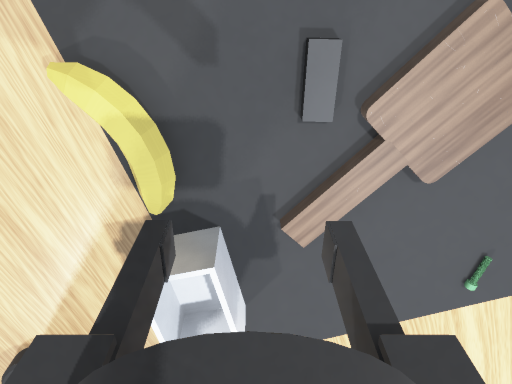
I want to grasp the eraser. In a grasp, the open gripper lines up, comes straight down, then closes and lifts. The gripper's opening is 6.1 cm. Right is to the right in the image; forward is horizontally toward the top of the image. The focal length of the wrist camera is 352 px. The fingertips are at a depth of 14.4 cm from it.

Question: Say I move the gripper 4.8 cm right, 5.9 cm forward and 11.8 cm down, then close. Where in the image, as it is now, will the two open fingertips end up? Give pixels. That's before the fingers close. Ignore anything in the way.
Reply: (277, 51) and (373, 52)

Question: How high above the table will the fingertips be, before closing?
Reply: 0.5 cm

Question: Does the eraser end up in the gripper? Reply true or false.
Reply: true

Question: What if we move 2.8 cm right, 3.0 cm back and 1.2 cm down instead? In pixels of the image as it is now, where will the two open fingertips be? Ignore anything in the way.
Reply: (244, 275) and (371, 275)

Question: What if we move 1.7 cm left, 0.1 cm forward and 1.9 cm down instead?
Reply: (145, 212) and (279, 213)

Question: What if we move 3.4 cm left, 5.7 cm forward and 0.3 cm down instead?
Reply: (57, 93) and (238, 96)

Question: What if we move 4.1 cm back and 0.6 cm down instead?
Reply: (185, 300) and (313, 301)

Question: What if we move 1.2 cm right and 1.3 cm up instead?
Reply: (200, 258) and (363, 259)

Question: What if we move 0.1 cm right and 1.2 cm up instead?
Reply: (171, 257) and (333, 258)

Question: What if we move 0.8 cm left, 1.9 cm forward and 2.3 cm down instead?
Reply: (161, 171) and (299, 172)

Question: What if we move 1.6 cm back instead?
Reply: (178, 268) and (320, 268)
